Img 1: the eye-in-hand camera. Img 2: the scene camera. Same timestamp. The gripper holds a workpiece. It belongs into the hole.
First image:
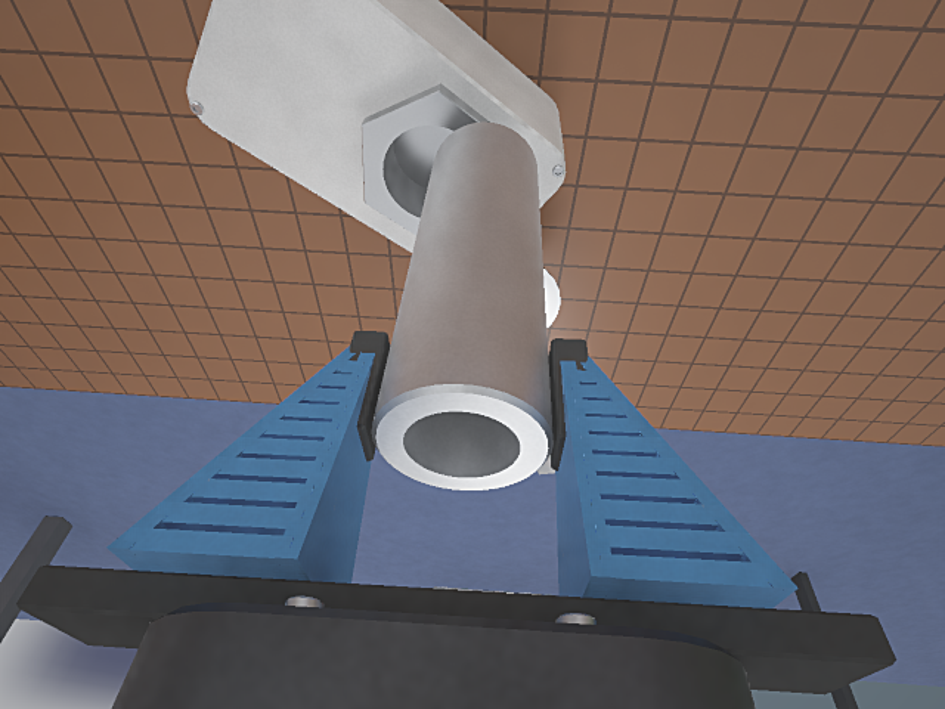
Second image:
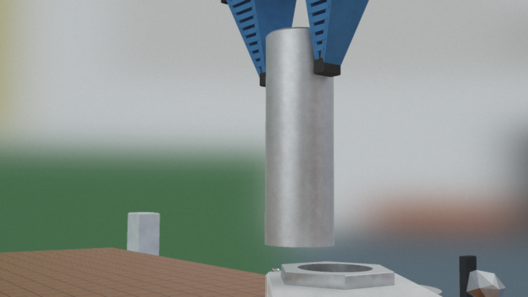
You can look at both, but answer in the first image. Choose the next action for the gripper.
Shift the workpiece 17.5 mm left and 9.5 mm to the far side. Then guide it straight in.
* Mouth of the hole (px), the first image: (433, 176)
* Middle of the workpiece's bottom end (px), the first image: (485, 175)
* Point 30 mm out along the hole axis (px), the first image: (423, 222)
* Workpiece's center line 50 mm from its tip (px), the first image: (477, 265)
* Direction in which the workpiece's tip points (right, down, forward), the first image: [0.06, -0.72, 0.69]
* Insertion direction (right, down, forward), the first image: [0.06, -0.72, 0.69]
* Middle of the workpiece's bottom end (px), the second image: (299, 244)
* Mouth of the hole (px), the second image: (335, 267)
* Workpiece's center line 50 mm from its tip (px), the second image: (299, 146)
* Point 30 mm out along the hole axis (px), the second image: (334, 205)
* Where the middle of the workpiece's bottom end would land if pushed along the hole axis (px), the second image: (299, 264)
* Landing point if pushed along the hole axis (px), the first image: (486, 160)
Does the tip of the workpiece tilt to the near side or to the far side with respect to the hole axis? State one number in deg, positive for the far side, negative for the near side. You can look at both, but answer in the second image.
0.0
